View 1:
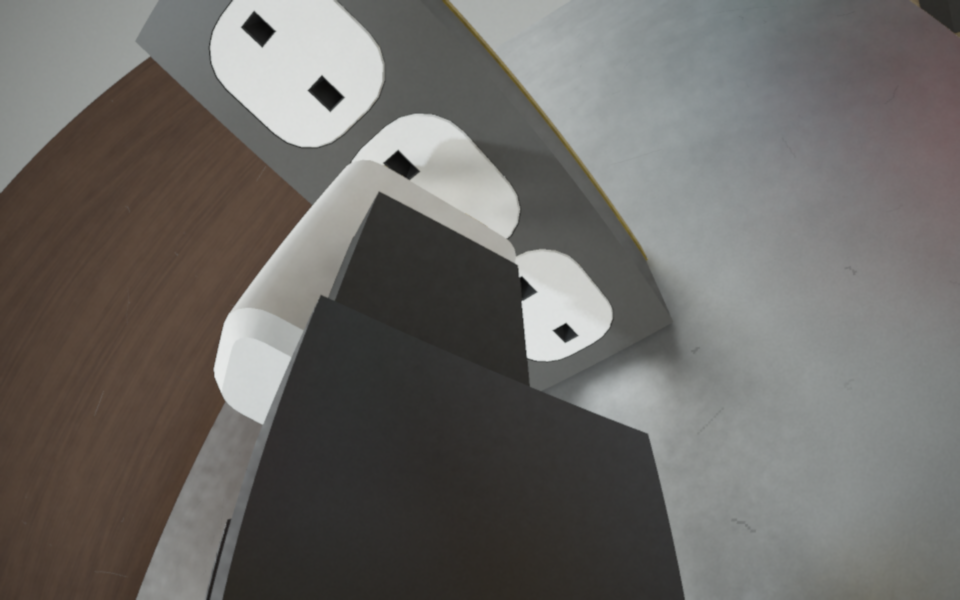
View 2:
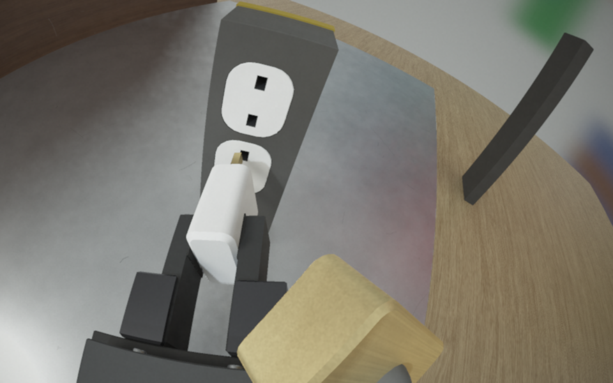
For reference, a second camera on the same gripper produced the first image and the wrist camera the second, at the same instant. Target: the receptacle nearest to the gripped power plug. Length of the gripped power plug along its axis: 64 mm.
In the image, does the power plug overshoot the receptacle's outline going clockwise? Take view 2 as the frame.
No.

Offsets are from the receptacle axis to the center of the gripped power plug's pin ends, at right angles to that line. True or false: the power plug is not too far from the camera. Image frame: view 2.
True

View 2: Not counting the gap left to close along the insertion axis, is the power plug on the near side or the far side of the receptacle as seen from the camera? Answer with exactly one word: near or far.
near

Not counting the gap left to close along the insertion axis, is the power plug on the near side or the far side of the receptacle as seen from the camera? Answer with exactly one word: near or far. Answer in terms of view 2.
near

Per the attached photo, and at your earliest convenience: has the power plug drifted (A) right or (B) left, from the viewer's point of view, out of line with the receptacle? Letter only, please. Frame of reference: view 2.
A

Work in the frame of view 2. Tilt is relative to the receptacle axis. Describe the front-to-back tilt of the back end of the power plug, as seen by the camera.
Leaning toward the camera

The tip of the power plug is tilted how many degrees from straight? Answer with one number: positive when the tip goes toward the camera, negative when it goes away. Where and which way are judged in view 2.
-4°

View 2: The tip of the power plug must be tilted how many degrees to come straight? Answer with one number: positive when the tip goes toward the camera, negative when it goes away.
+4°

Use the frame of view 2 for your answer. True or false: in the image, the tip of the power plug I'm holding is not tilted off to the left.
True
